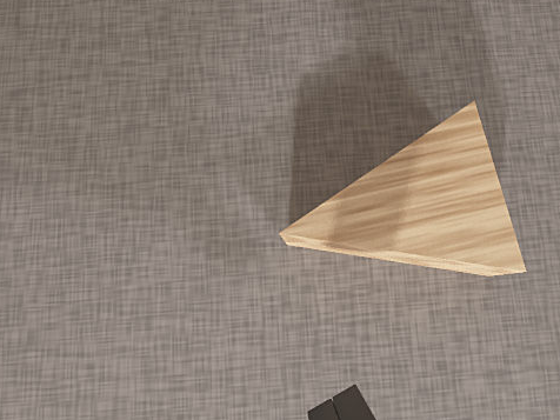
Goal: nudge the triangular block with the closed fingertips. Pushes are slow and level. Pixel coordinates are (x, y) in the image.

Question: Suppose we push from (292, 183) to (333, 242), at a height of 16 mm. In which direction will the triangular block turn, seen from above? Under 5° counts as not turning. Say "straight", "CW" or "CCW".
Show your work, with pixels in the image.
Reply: In the image, it goes mostly down.
The center of mass is at (417, 209).
The push's line passes left of the center of mass.
Pushing down, left of the center of mass, turns it counterclockwise.
Answer: CCW
